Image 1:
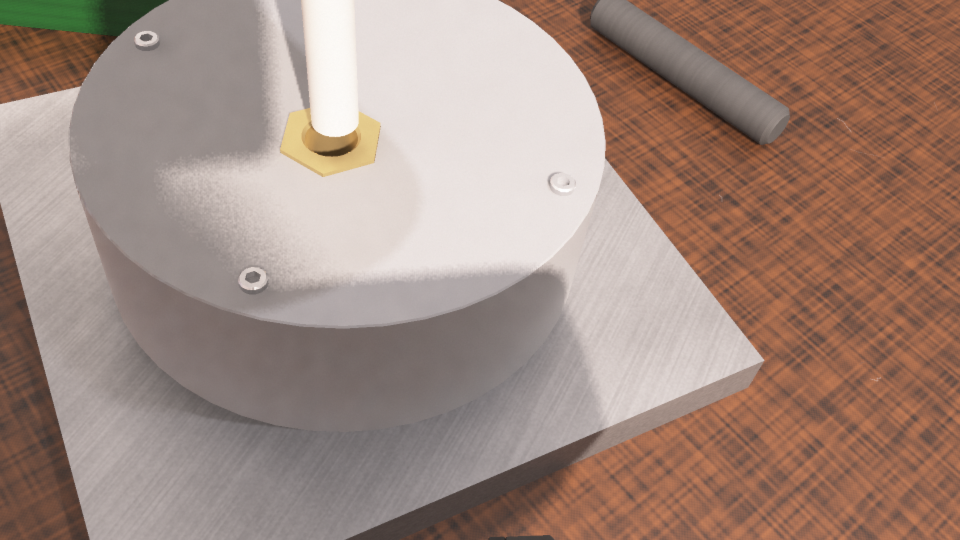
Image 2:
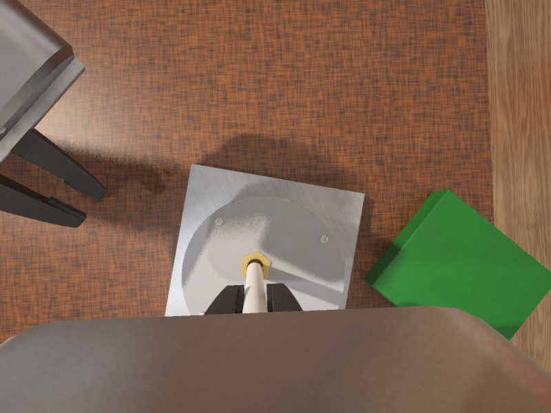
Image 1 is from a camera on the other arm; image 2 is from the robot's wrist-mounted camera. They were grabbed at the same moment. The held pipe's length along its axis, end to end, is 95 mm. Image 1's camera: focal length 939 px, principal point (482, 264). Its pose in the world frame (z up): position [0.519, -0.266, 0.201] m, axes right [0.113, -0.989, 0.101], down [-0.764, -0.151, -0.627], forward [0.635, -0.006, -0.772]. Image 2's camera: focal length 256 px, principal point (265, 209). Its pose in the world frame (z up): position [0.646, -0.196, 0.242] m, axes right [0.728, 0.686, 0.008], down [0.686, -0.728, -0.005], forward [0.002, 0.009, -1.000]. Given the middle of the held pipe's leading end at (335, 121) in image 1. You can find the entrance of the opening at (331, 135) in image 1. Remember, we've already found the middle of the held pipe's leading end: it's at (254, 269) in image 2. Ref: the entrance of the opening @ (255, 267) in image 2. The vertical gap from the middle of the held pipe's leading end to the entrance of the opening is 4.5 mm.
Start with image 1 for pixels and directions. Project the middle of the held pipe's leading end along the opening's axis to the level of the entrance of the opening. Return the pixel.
(335, 136)
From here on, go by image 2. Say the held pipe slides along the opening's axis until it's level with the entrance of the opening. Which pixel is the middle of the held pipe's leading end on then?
(254, 268)
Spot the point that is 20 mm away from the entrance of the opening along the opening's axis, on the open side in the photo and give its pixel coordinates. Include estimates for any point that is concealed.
(254, 273)
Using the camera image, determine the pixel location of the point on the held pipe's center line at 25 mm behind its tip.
(254, 278)
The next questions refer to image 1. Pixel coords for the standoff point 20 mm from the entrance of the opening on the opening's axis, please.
(329, 64)
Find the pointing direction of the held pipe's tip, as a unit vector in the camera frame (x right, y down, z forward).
[-0.07, 0.65, 0.76]
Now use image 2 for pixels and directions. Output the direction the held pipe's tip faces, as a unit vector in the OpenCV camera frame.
[-0.05, 0.01, 1.00]
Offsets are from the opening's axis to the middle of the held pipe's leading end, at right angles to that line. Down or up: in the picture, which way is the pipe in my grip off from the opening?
down
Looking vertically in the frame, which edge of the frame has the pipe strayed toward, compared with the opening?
The bottom edge
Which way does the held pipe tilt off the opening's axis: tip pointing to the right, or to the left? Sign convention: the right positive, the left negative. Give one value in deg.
-2
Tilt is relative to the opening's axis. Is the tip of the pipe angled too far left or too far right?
Too far left
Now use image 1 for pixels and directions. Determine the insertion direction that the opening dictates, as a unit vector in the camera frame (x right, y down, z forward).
[-0.10, 0.63, 0.77]
